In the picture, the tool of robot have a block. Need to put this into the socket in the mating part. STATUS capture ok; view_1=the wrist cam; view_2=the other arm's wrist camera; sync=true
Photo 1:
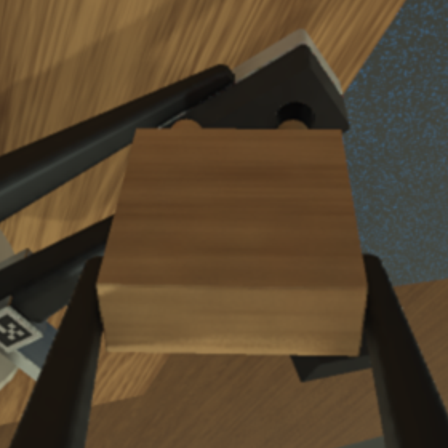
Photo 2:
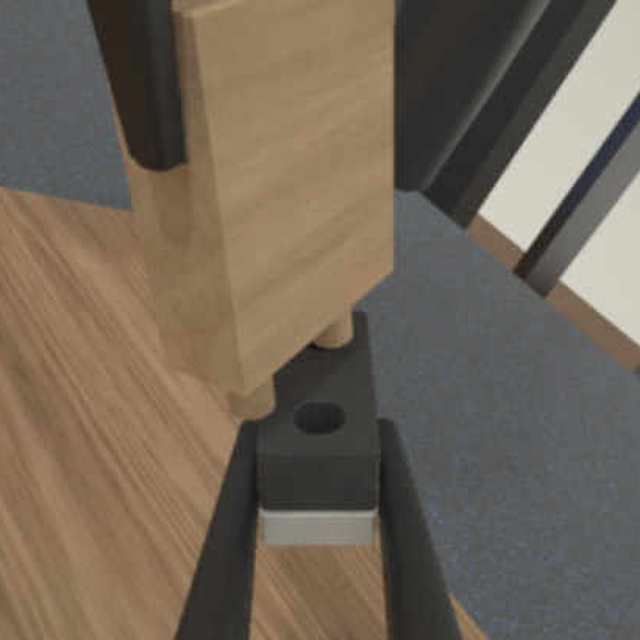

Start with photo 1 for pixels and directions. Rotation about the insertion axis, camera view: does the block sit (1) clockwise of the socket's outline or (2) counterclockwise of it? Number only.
1

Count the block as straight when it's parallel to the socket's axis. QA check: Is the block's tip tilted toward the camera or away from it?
The tip is tilted 3° away from the camera.

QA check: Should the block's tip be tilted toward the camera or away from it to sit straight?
The tip should be tilted 3° toward the camera.

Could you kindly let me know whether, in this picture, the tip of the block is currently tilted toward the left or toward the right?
The tip is tilted toward the right.

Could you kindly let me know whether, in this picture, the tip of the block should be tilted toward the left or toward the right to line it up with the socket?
The tip should be tilted toward the left.

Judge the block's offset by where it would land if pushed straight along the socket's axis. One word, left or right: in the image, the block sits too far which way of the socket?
left

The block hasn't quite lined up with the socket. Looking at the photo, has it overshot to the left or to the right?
It has overshot to the left.

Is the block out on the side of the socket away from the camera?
No

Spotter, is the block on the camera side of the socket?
Yes
